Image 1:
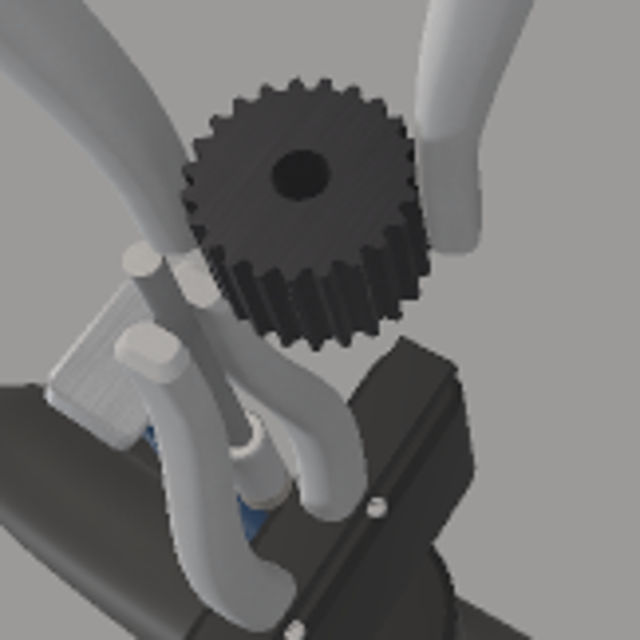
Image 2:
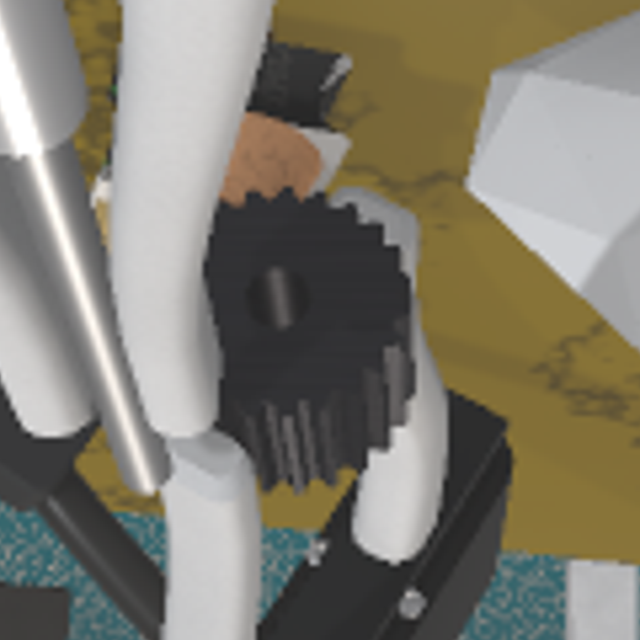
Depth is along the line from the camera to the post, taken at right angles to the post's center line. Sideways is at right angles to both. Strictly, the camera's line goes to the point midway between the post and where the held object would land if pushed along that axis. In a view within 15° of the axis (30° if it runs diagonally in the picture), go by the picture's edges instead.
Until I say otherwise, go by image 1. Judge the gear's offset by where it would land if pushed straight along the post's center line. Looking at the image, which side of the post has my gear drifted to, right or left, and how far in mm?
Right, 24 mm

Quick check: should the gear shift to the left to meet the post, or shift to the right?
It should shift to the left.
